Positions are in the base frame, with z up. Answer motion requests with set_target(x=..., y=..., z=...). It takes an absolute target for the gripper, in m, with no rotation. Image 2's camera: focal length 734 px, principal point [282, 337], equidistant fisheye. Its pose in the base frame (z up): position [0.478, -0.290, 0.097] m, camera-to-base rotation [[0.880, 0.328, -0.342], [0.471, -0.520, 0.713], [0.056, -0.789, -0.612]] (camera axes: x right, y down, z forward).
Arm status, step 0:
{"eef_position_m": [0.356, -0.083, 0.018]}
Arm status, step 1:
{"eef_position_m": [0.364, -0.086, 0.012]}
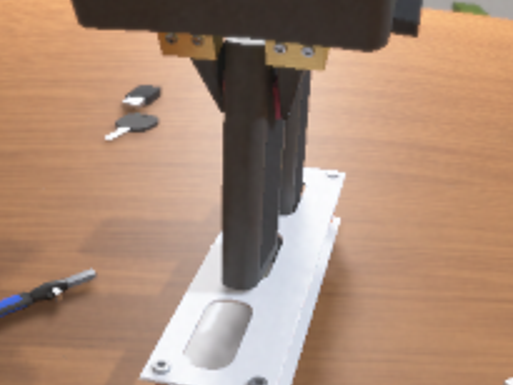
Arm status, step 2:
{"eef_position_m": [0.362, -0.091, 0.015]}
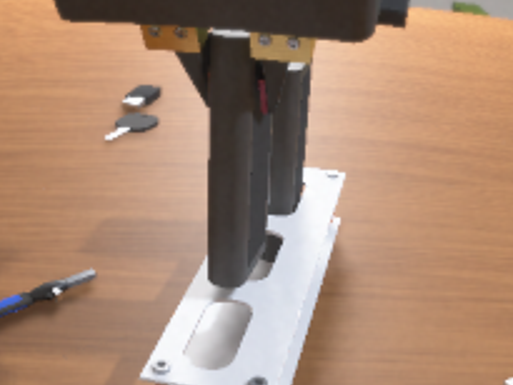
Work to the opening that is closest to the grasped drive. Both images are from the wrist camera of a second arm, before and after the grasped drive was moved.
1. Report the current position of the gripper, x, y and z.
[0.362, -0.091, 0.015]

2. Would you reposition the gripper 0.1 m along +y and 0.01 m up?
set_target(x=0.362, y=0.009, z=0.025)
